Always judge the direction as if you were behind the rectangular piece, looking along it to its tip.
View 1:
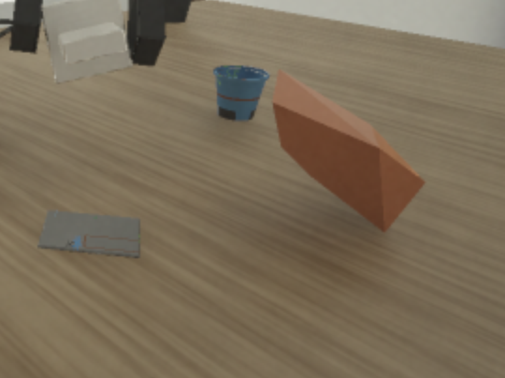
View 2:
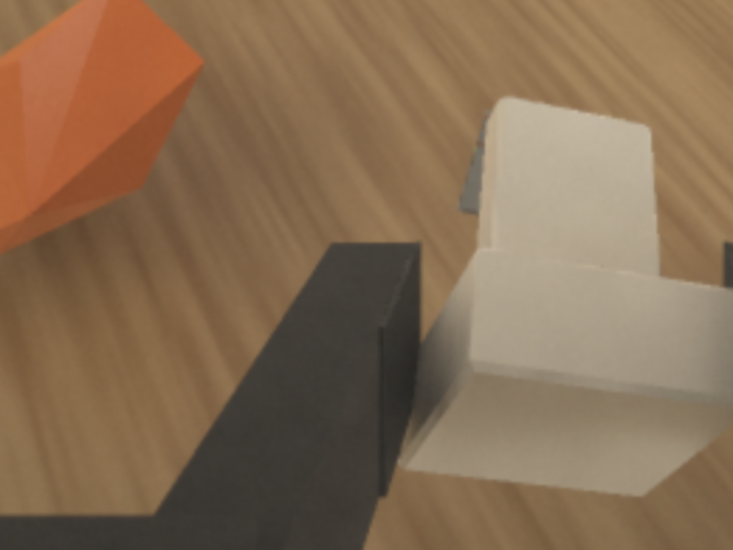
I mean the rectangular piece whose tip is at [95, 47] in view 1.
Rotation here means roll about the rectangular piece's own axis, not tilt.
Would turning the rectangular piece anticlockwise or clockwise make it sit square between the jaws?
Anticlockwise
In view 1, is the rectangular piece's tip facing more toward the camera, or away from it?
Toward
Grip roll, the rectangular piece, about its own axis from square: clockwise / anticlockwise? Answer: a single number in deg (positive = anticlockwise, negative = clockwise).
-20
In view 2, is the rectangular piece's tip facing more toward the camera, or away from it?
Away
